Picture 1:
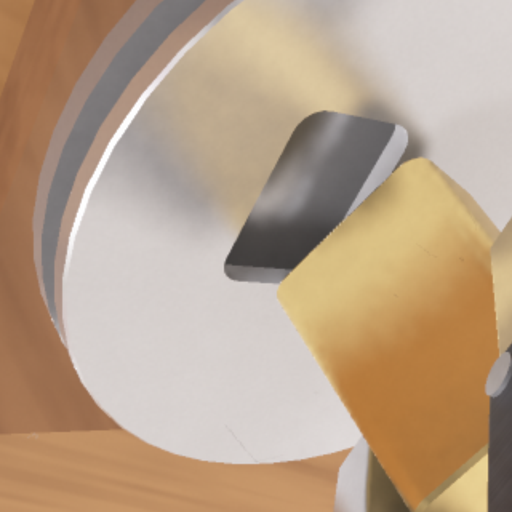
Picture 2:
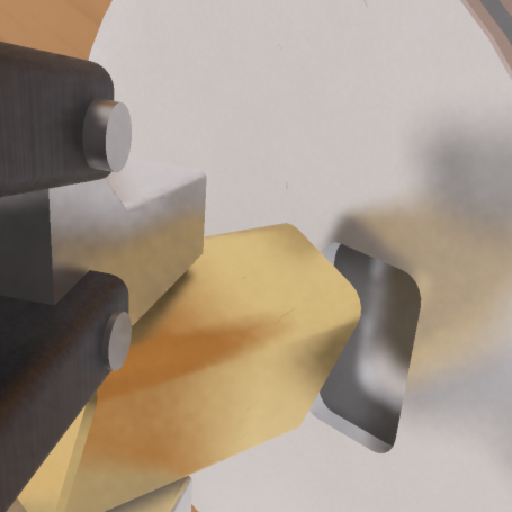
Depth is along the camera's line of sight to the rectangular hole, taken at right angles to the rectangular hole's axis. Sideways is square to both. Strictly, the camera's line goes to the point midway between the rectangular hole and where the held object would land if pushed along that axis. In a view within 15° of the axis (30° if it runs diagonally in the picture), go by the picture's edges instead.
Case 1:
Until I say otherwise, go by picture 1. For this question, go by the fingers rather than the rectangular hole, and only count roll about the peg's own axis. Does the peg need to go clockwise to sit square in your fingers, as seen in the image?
No
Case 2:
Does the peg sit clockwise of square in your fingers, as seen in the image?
Yes
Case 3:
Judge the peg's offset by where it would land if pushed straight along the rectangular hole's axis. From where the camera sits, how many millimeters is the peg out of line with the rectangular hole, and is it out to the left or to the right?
3.4 mm, to the right
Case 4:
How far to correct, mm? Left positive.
3.4 mm
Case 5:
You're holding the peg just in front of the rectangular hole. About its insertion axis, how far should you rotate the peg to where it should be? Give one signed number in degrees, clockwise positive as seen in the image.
-22°
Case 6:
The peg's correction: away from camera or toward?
Toward the camera.
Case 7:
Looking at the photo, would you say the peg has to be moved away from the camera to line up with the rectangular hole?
No
